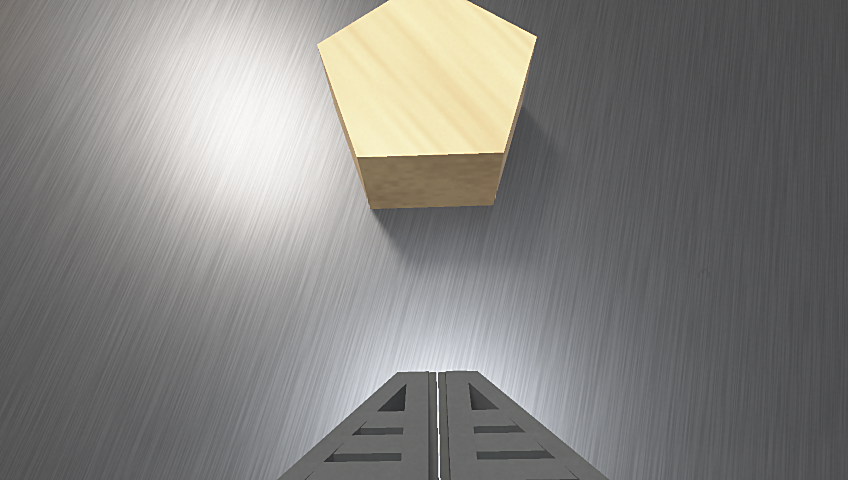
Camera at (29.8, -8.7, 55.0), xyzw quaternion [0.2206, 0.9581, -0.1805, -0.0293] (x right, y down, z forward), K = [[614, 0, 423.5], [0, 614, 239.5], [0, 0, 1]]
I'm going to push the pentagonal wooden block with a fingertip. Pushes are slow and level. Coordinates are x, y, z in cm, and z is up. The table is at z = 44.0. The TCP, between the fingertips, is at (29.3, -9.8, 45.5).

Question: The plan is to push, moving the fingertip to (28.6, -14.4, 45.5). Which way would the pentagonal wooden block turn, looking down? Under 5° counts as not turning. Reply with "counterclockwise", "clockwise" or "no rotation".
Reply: clockwise

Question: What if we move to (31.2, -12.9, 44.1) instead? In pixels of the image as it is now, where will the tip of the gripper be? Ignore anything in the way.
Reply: (271, 294)

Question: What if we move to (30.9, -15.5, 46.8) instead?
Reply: (187, 94)
